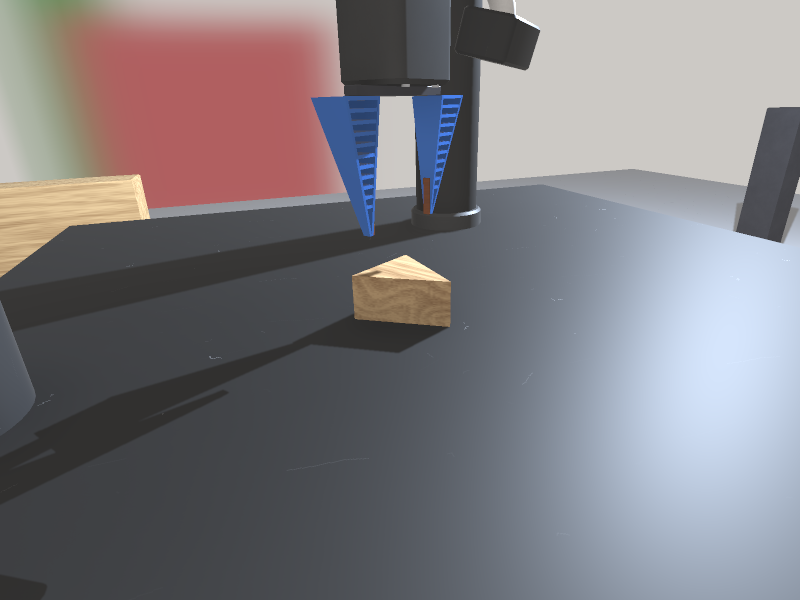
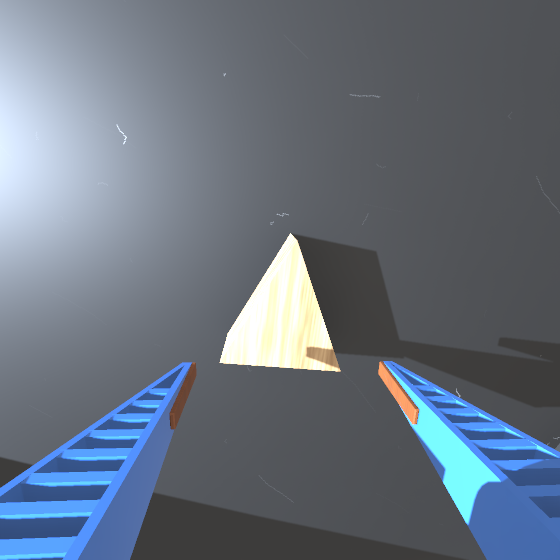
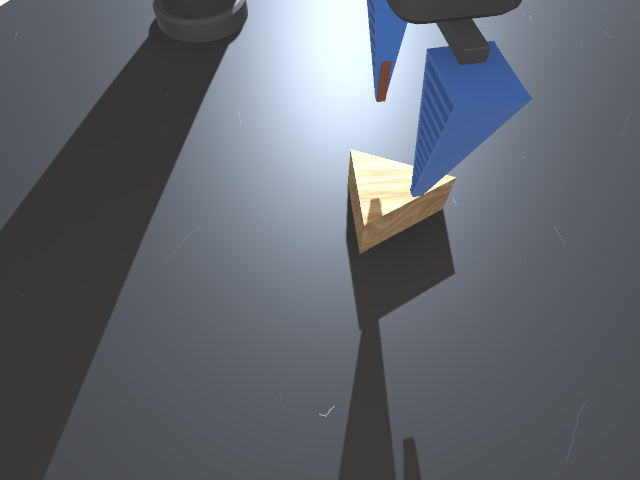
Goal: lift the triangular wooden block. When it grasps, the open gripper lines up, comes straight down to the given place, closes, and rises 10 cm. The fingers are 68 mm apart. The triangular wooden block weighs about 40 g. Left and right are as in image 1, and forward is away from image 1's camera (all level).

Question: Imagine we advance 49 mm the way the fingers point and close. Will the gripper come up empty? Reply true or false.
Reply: false
